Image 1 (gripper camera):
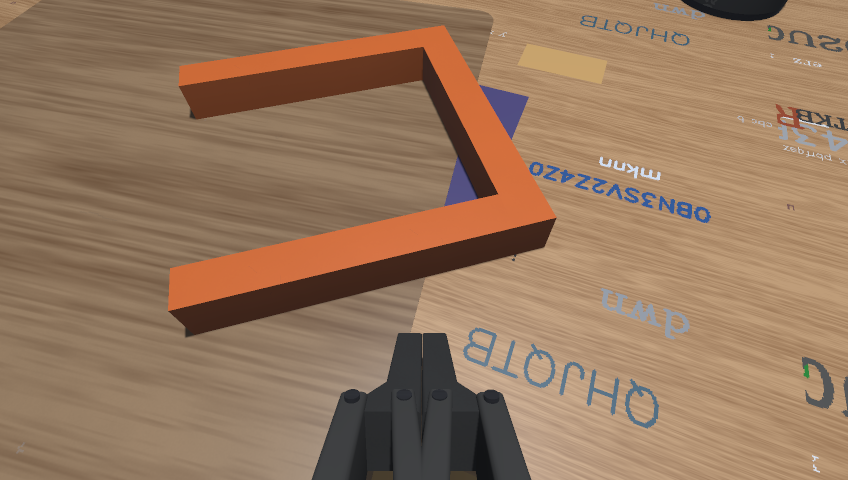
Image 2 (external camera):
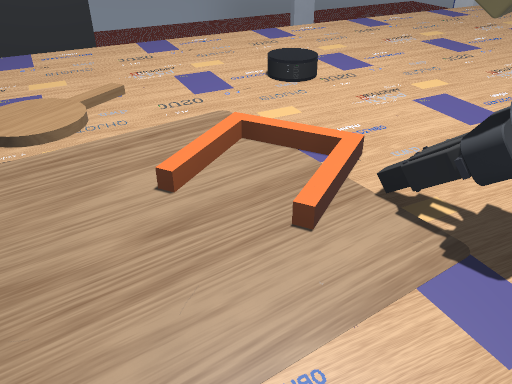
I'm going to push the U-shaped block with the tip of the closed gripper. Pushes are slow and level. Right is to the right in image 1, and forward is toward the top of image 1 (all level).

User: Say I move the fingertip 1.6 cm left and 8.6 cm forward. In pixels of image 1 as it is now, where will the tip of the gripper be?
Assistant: (390, 188)

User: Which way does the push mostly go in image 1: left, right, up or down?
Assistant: up

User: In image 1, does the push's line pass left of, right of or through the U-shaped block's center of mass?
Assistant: Through it

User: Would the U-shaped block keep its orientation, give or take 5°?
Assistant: Yes.
